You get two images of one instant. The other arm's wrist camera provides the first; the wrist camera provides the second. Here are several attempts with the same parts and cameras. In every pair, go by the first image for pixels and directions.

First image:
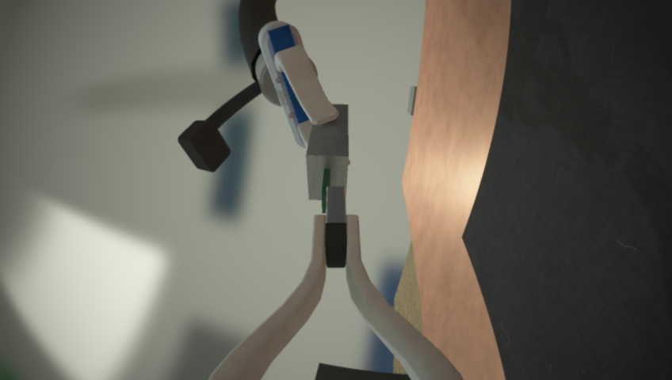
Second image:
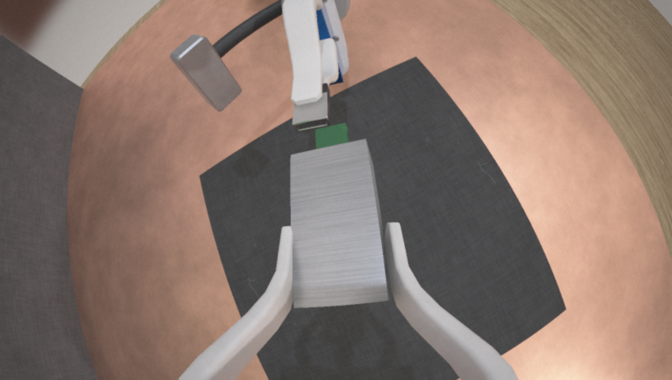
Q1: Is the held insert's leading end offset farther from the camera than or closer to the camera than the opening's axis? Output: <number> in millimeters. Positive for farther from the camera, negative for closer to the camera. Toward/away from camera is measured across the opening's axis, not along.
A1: +10.3

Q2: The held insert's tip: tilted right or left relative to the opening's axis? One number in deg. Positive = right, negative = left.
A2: -2

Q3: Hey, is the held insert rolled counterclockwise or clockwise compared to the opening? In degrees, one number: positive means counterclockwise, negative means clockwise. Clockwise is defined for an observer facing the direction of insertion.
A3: +1

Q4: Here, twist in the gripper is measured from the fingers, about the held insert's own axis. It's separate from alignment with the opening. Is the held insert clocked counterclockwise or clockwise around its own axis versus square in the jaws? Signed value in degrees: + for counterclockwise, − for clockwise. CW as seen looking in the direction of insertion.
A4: +13

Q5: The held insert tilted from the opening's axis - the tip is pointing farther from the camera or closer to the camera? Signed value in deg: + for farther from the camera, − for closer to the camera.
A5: -2

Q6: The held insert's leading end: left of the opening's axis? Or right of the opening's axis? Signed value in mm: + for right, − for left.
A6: -4.3
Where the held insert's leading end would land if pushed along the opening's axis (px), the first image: x=324, y=217
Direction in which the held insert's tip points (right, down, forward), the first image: [-0.03, 0.69, -0.72]

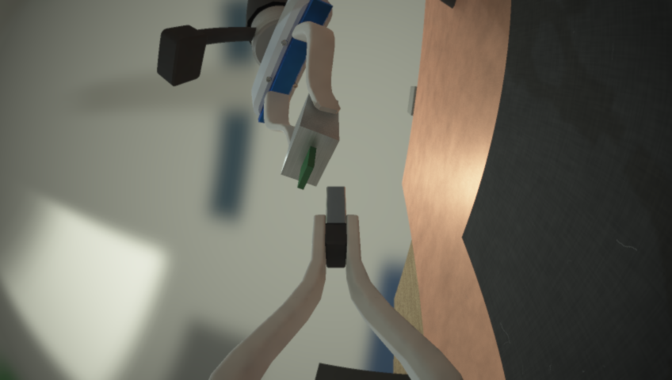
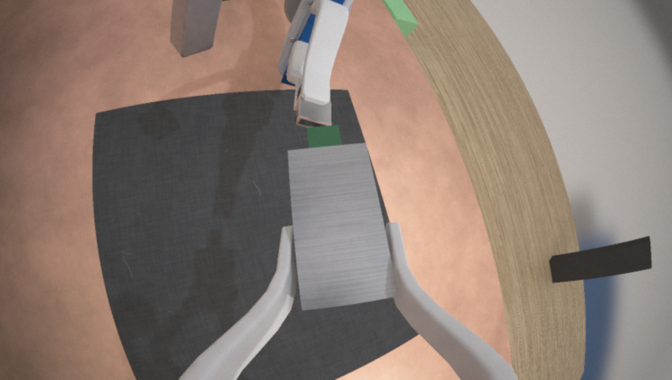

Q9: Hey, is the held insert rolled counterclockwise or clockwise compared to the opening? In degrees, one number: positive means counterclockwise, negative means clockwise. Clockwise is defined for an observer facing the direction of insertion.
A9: +24

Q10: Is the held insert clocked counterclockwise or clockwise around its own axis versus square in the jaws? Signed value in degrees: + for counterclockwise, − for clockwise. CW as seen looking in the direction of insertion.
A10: -3

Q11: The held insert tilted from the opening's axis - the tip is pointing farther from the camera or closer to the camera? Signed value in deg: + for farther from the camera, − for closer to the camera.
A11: -7

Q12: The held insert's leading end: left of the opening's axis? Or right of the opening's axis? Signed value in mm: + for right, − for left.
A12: -12.6
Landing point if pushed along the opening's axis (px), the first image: x=302, y=200
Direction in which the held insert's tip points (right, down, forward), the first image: [0.00, 0.63, -0.78]
